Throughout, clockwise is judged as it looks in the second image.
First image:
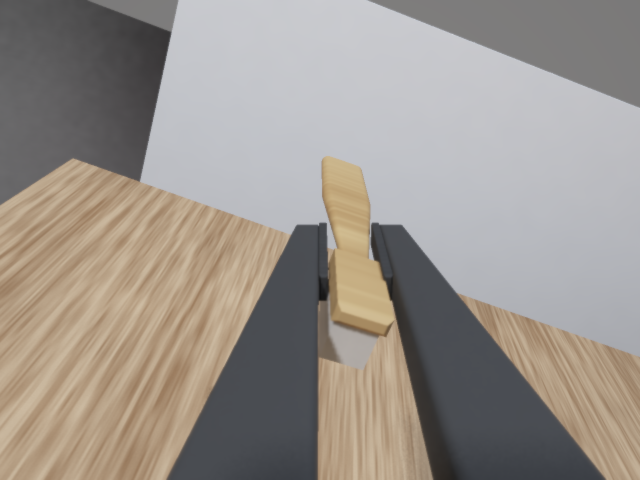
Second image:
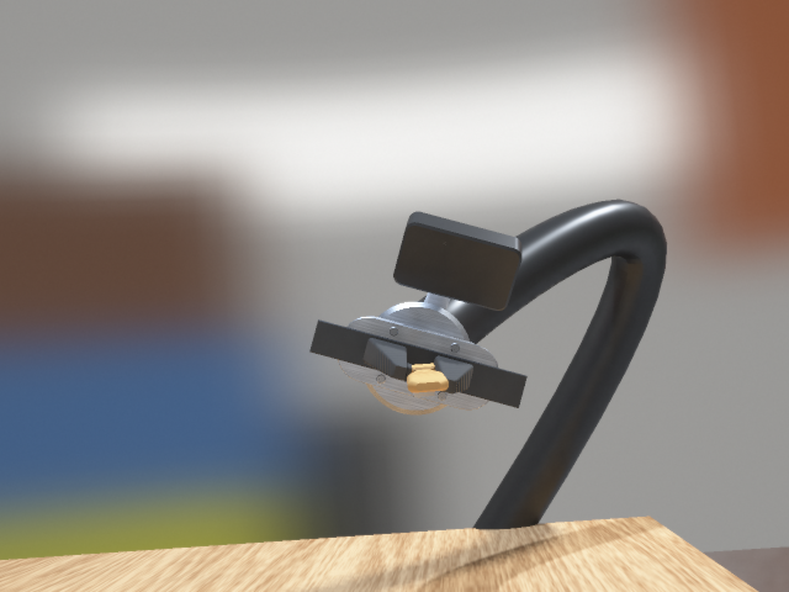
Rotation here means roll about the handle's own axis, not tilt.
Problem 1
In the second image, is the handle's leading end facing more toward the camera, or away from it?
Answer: toward

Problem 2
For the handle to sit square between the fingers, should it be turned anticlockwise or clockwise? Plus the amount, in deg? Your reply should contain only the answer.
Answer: clockwise, 20 degrees

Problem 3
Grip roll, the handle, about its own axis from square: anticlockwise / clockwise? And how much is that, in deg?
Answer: anticlockwise, 20 degrees
